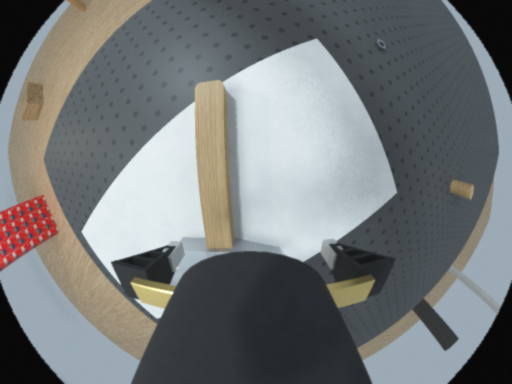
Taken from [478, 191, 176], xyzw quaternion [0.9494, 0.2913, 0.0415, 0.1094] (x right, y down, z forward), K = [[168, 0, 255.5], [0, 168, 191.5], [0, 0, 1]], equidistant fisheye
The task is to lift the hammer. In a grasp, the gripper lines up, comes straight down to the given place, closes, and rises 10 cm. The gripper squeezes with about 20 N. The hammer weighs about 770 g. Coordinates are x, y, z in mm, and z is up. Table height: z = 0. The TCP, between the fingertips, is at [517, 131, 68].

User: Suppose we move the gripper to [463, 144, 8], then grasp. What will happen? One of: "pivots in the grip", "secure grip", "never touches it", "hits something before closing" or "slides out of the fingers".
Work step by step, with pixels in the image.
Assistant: Open fingertips: [169, 183] and [269, 181]
Their height above the table: 8 mm
Way in: clear.
The fingers overlap it by 16 mm from their tips.
Width at the pads: 27 mm
Once gripped, the pads press on it head-on.
Weight: about 770 g
Center of mass: [218, 249], 76 mm horizontally from the middle of where it's gripped
That's more twist than the pads can resist.
Answer: pivots in the grip

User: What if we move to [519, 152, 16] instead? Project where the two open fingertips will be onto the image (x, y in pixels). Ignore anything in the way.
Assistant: [212, 209] and [317, 207]

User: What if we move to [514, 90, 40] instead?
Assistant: [176, 258] and [281, 260]

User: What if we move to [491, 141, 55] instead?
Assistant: [168, 215] and [300, 214]

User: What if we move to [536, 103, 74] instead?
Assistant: [189, 283] and [316, 282]

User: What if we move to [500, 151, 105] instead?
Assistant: [149, 242] and [346, 240]

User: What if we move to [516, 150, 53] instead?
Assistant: [197, 223] and [327, 220]

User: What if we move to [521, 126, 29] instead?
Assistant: [199, 233] and [307, 232]

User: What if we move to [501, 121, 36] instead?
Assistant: [178, 228] and [290, 229]
